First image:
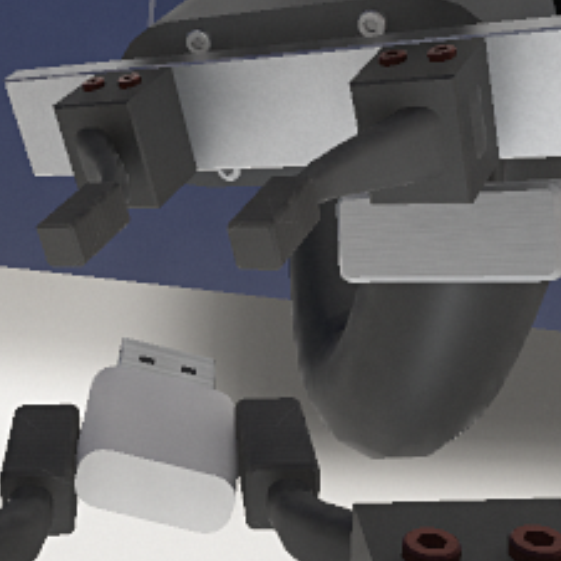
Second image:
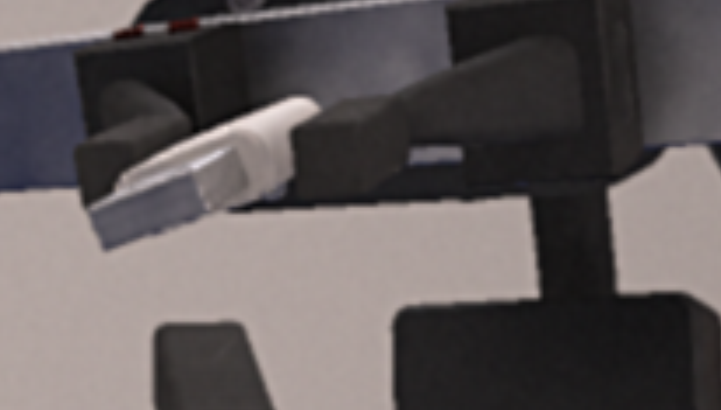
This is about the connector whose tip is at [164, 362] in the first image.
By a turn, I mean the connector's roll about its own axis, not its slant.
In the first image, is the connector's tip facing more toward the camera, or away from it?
away

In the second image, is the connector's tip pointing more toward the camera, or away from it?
toward

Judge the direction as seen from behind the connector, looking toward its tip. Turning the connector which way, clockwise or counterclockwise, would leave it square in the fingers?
counterclockwise

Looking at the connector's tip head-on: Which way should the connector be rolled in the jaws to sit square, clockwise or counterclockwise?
clockwise

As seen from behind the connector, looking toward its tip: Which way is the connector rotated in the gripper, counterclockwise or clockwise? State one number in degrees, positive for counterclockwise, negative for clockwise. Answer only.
-16
